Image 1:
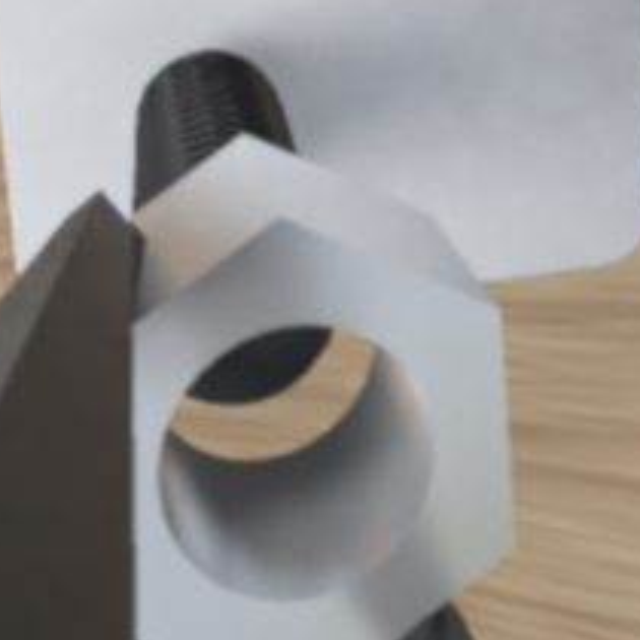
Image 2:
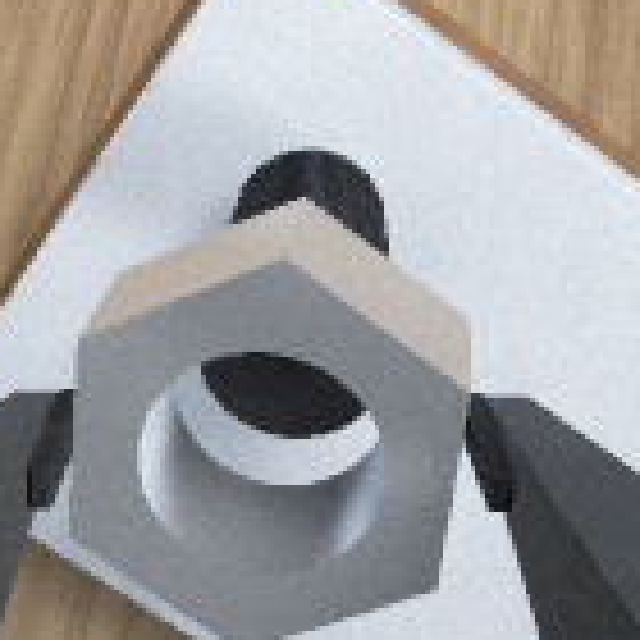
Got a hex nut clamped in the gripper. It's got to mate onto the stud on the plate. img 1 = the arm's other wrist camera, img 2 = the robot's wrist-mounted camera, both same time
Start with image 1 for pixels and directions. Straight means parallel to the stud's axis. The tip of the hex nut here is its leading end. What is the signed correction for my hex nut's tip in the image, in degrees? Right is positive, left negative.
5°

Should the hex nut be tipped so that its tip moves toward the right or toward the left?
Its tip should move toward the right.

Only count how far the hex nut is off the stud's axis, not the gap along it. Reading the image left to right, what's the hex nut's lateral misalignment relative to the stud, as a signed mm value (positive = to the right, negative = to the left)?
+2 mm

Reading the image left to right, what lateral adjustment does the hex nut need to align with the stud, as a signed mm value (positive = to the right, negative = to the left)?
-2 mm
